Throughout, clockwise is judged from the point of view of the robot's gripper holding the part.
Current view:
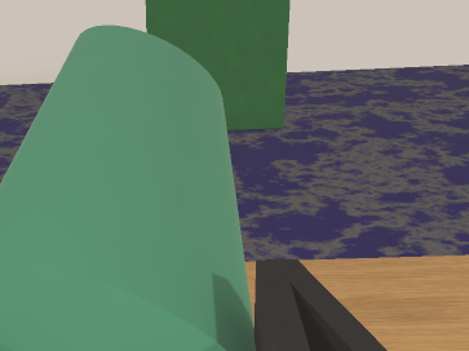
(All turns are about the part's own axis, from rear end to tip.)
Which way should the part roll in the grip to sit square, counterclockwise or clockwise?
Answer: Counterclockwise

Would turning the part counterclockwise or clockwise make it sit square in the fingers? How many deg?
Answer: 29.5° counterclockwise
